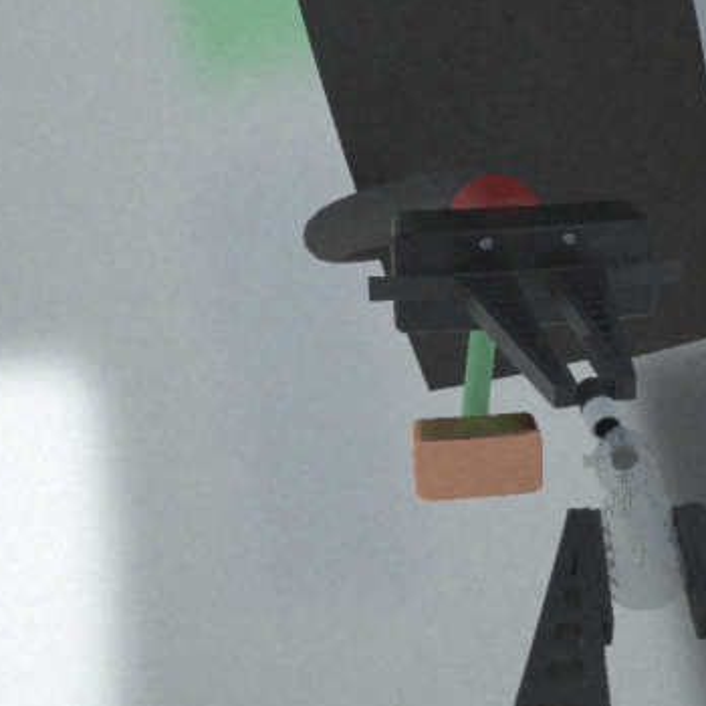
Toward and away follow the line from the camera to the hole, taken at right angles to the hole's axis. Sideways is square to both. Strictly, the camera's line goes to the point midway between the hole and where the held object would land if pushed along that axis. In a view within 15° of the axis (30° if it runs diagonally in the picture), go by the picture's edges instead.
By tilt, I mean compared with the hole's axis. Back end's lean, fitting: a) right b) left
b

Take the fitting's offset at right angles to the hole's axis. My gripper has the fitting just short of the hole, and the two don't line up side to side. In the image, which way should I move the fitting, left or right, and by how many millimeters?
Left, 2 mm

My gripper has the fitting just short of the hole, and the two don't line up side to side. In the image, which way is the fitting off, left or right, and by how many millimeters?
Right, 2 mm

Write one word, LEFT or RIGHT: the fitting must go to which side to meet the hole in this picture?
LEFT
